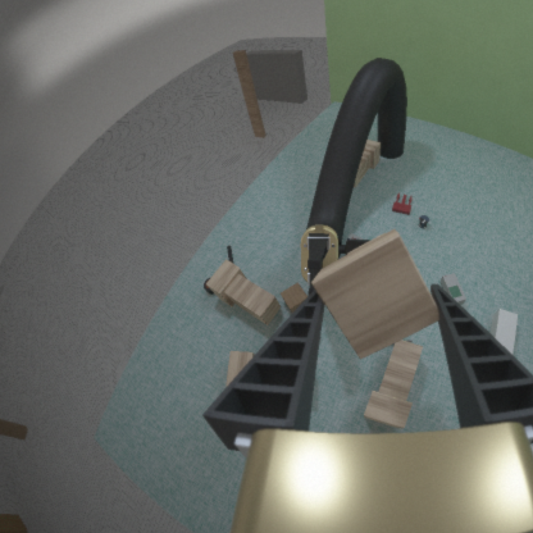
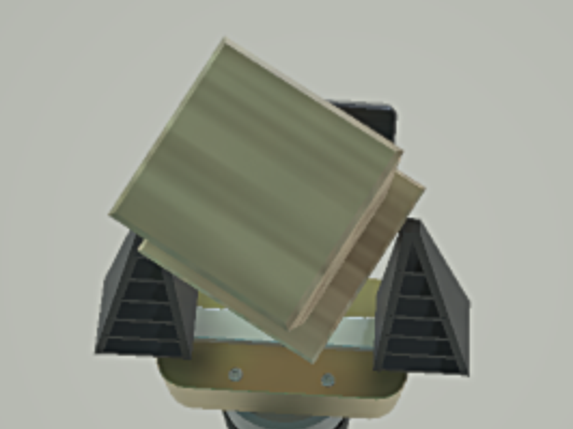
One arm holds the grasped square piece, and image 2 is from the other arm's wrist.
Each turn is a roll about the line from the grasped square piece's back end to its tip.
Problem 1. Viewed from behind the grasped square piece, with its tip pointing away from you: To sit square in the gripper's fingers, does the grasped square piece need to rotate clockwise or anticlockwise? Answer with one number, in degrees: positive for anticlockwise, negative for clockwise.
-29

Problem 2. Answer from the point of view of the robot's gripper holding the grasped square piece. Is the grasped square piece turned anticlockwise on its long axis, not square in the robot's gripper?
yes
